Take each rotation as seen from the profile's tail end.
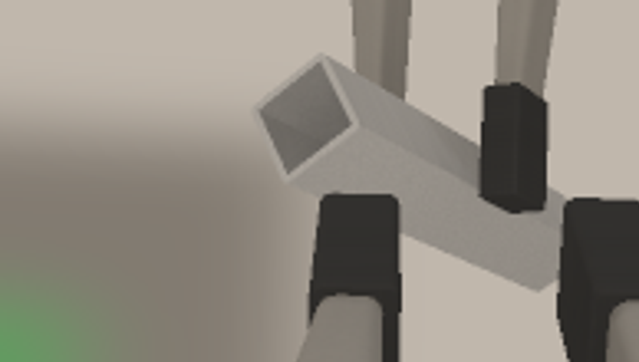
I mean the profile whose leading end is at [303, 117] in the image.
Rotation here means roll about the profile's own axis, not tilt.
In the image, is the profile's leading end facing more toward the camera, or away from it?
toward

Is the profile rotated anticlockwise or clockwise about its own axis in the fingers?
clockwise

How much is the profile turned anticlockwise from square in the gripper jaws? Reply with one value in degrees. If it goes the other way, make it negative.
-31
